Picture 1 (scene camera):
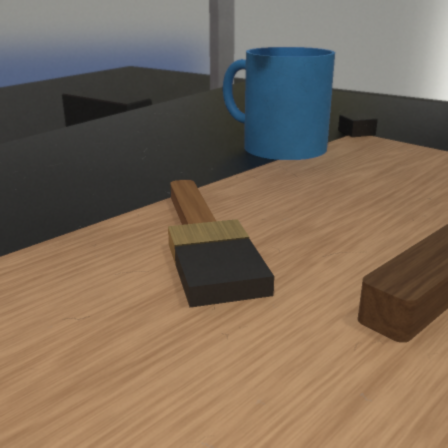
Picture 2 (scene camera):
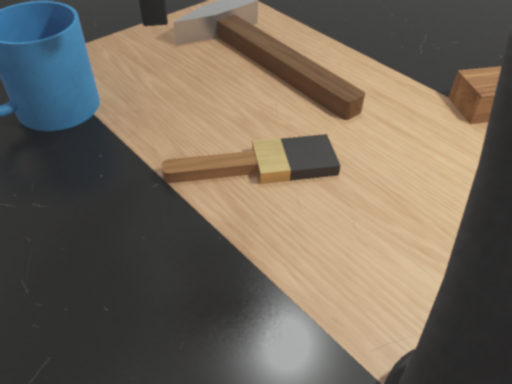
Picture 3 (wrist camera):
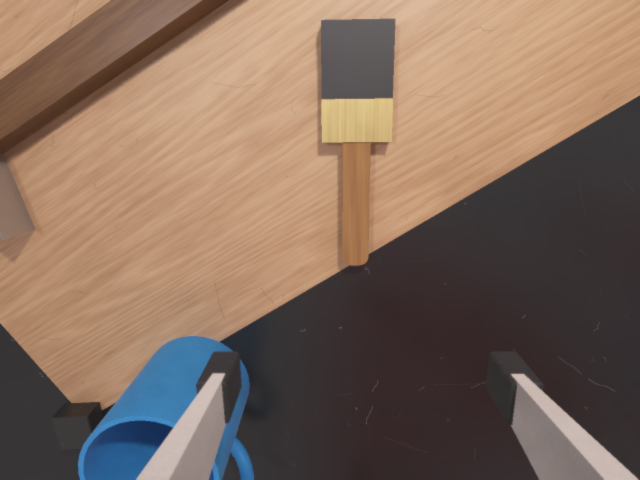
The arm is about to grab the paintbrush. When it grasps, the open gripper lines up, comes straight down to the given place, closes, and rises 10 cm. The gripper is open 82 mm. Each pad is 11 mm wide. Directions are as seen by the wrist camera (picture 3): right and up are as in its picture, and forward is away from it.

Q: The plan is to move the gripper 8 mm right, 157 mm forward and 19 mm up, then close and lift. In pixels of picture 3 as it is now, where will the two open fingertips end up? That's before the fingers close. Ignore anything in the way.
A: (293, 275) and (408, 274)

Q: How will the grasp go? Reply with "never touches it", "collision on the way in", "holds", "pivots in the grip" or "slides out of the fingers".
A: never touches it
